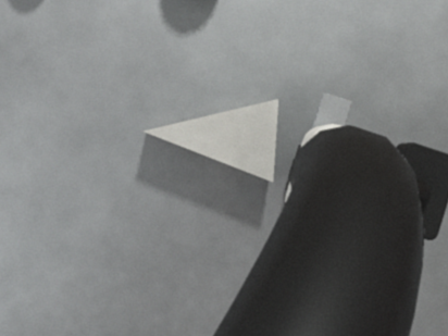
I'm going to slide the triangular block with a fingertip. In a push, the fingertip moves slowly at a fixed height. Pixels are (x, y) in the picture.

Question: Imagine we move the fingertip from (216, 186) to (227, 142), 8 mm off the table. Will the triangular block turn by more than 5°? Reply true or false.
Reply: false

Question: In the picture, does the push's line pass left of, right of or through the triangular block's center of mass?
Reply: Through it

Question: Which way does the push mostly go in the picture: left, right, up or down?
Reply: up
